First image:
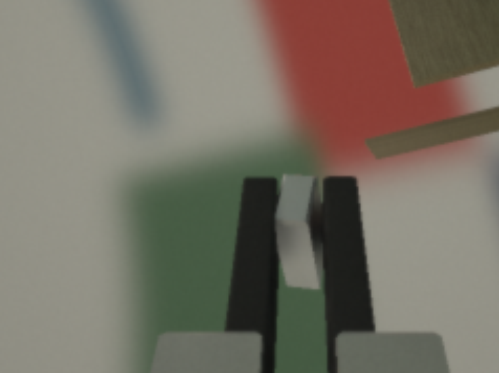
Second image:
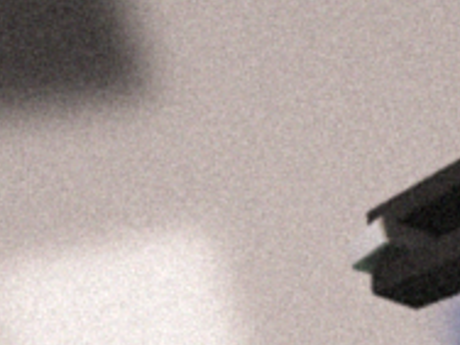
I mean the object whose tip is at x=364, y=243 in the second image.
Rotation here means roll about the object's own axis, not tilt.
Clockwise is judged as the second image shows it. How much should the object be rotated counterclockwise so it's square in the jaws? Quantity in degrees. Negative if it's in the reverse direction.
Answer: -10
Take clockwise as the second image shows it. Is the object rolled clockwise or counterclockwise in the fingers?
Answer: Counterclockwise
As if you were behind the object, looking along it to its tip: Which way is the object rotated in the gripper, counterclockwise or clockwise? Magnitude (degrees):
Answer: Clockwise, 10°
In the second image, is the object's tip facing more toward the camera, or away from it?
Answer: Toward
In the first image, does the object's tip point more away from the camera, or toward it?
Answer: Away
